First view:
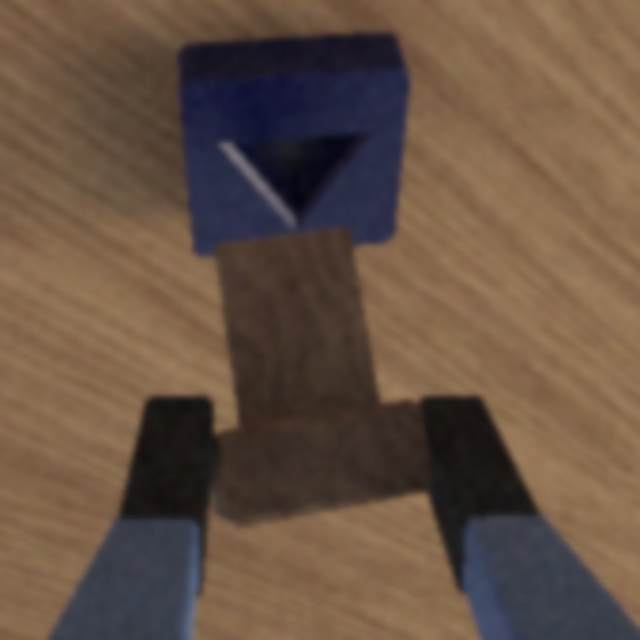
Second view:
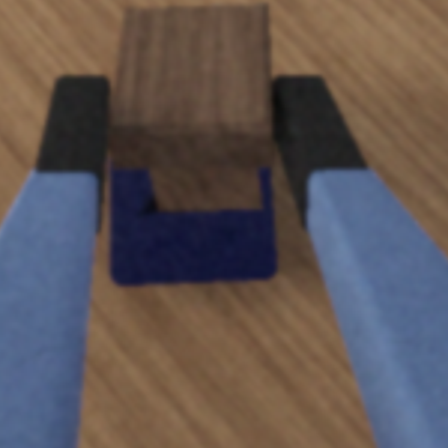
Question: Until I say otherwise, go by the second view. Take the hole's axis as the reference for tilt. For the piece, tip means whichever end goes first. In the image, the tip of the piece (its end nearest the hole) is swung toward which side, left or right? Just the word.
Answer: right

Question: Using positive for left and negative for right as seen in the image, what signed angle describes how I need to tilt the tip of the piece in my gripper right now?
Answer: 5°

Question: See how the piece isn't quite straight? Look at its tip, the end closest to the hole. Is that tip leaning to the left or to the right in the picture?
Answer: Right

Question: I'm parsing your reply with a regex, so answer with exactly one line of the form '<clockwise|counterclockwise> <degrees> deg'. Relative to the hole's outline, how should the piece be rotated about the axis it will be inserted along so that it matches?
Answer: counterclockwise 3 deg

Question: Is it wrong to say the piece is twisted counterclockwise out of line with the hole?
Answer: Yes

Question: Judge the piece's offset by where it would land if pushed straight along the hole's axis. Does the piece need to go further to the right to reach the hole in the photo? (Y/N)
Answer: N

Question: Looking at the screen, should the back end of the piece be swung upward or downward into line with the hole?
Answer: downward

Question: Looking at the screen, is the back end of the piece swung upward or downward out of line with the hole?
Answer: upward
